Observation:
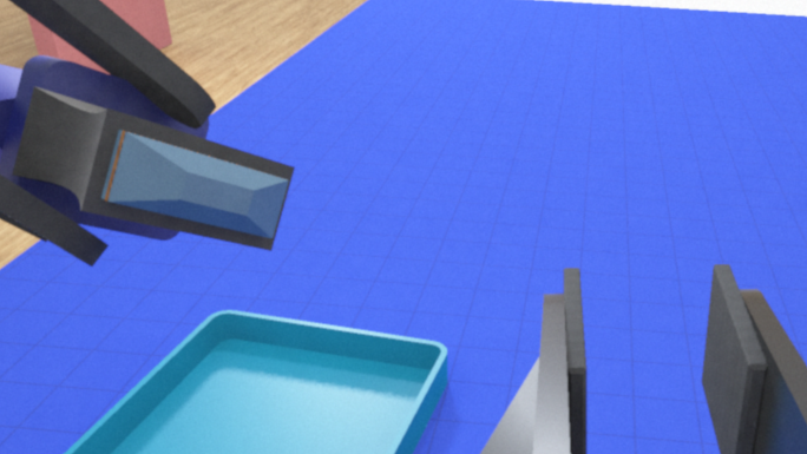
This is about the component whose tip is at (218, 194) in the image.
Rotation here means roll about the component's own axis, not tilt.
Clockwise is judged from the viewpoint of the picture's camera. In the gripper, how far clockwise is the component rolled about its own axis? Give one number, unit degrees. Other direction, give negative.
-23
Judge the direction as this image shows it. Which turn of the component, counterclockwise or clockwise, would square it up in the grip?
Clockwise
